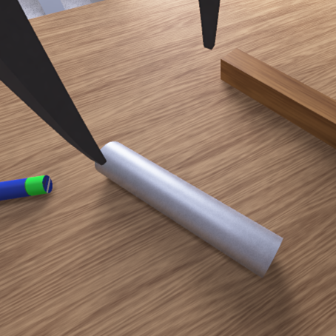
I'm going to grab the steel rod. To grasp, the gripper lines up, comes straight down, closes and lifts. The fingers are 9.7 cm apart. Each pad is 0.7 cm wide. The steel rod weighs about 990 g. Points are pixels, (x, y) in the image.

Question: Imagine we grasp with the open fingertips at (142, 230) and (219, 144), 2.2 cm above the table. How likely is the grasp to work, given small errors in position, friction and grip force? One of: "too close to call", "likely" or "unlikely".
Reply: too close to call
